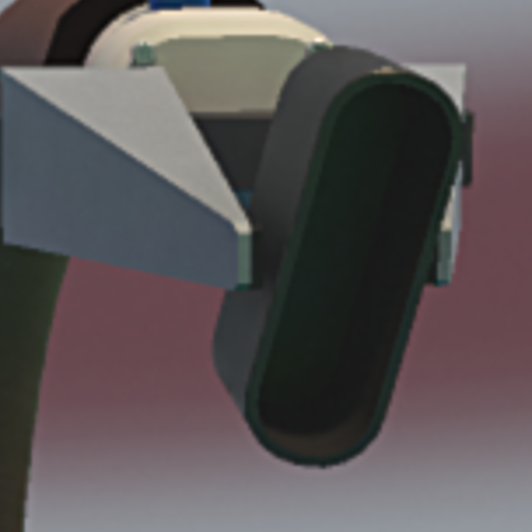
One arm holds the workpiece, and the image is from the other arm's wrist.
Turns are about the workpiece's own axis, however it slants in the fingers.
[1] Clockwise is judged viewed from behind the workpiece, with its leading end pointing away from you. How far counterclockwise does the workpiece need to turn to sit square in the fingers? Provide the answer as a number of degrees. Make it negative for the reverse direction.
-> -15
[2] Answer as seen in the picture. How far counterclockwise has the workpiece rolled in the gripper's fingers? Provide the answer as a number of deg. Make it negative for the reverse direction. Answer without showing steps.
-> -15
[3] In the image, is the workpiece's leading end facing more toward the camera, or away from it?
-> toward
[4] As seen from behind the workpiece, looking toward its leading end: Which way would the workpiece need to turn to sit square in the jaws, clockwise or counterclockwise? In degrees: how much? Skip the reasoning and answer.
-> 15° clockwise
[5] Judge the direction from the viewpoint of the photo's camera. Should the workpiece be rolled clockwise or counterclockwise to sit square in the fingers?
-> counterclockwise
